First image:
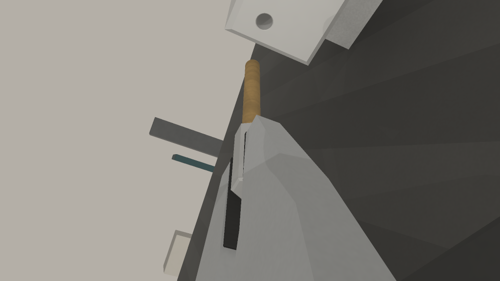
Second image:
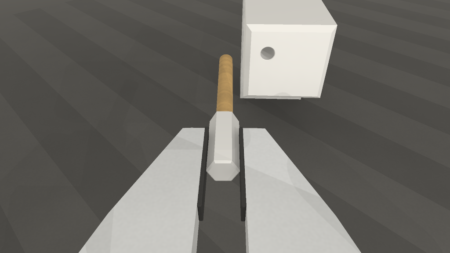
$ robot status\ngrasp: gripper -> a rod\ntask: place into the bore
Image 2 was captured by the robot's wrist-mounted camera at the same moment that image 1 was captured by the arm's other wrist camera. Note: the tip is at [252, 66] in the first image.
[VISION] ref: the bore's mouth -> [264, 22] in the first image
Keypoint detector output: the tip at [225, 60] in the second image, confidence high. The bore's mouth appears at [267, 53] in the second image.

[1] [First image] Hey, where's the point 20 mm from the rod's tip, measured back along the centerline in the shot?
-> [251, 98]
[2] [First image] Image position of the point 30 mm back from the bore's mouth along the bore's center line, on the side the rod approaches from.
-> [263, 70]
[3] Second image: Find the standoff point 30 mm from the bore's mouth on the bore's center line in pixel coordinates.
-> [274, 99]
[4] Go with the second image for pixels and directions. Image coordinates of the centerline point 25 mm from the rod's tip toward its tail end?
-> [224, 98]
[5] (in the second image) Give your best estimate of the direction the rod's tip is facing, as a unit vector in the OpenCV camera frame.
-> [0.02, -0.65, 0.76]
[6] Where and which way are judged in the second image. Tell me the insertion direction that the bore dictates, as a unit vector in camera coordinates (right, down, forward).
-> [0.04, -0.64, 0.77]
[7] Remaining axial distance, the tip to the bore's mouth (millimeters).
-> 0.2 mm
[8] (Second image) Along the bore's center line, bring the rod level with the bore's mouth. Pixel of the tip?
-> [226, 60]
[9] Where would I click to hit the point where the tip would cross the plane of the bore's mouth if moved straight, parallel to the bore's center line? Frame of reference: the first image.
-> [252, 65]
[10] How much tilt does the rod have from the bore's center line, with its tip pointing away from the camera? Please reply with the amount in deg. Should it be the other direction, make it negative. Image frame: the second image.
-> -1
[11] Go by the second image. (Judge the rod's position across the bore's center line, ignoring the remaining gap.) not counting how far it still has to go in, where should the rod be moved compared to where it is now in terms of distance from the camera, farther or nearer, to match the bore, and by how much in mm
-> nearer, 1.8 mm
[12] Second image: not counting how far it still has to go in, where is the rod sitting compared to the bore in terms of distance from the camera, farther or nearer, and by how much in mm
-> farther, 1.8 mm
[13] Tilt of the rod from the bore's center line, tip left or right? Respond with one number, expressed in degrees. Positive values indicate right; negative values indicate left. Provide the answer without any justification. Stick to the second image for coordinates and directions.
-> -1
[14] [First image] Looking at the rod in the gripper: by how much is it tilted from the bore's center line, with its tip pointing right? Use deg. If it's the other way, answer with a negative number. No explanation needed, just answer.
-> -1
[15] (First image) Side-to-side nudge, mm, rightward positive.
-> 3.2 mm
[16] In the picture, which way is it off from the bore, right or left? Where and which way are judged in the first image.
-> left
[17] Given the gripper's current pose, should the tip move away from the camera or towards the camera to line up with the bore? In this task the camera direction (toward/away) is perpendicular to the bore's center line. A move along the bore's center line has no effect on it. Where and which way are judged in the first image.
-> Towards
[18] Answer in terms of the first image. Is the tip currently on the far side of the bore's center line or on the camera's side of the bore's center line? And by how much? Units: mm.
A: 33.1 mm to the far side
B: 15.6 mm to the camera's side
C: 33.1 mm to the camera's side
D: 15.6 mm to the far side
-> D
